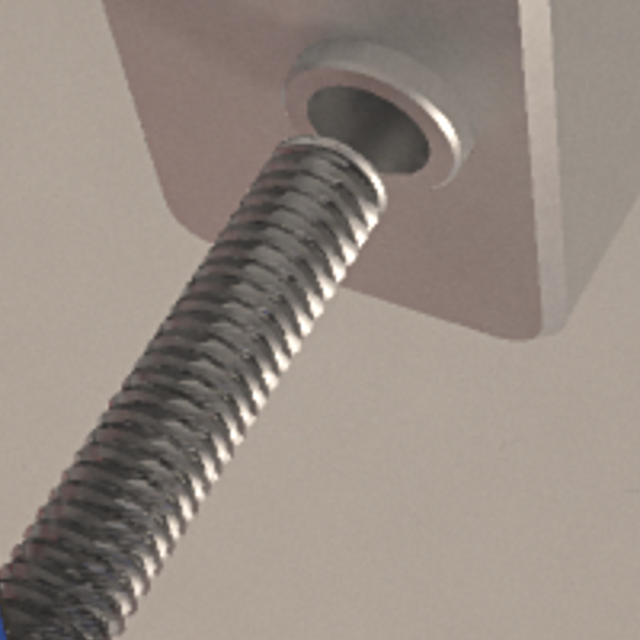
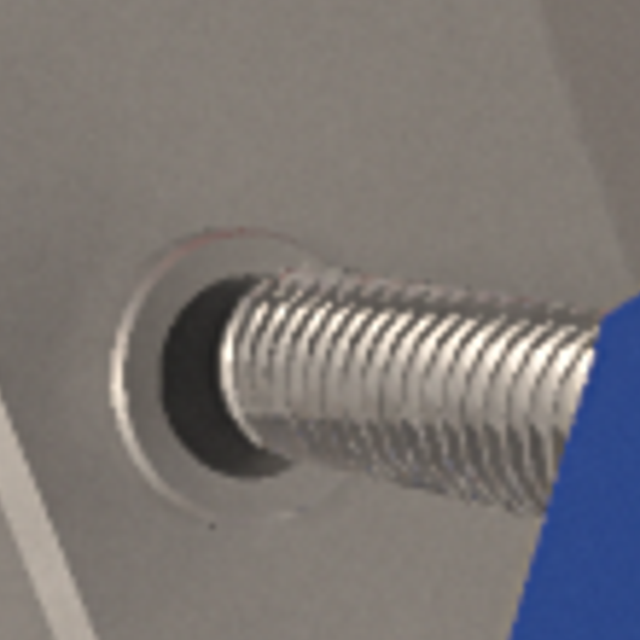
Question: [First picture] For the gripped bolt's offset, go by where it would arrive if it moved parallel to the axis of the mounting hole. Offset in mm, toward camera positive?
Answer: -0.8 mm
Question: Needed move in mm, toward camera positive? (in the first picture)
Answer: 0.8 mm
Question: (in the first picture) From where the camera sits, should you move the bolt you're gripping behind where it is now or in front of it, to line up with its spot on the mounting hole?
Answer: In front
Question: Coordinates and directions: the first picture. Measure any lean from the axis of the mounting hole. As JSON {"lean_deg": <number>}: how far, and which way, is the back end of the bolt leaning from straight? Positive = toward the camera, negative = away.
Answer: {"lean_deg": 6}
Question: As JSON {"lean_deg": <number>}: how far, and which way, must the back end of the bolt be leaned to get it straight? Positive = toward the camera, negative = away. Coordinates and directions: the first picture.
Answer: {"lean_deg": -6}
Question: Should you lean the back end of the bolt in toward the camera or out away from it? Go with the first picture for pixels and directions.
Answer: away
